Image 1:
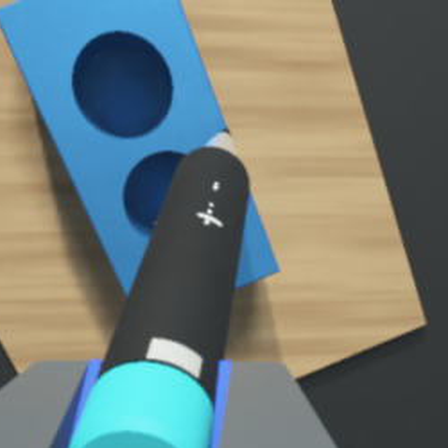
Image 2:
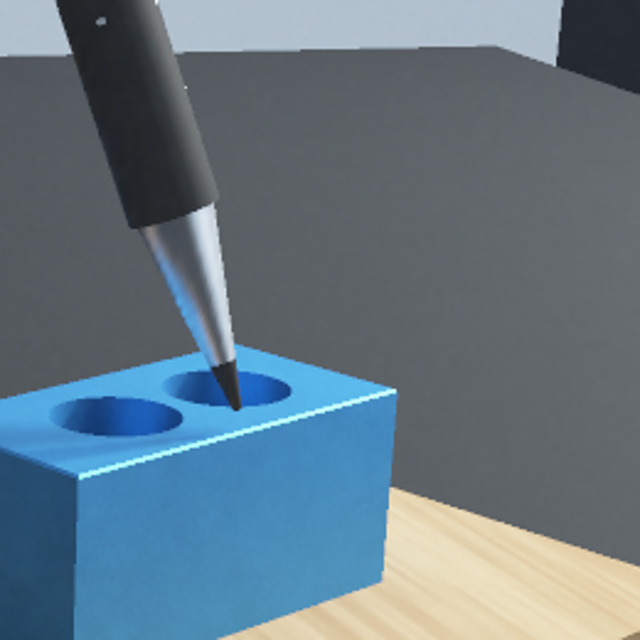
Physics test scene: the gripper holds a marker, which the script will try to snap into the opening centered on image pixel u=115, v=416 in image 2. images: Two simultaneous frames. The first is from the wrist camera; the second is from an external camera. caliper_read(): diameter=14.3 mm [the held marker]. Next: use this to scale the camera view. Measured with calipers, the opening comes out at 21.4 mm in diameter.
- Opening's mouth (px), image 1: [170, 200]
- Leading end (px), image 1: [226, 131]
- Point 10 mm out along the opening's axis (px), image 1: [172, 204]
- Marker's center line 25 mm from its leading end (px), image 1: [215, 171]
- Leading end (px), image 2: [237, 409]
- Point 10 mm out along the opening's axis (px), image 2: [117, 354]
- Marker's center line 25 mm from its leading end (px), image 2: [188, 256]
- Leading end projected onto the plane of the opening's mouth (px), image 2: [236, 430]
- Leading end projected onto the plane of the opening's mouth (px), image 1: [224, 131]
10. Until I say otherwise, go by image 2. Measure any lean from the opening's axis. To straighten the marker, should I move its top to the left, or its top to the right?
Top to the right
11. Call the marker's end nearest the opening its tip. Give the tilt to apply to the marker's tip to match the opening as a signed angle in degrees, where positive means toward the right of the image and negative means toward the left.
-20°
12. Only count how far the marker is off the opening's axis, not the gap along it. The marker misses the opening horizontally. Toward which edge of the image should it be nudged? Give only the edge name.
left
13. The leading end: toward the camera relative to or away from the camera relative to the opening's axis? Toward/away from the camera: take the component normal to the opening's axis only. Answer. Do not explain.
Toward
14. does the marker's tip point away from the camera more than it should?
no
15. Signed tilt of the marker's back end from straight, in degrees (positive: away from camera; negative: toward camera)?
+3°
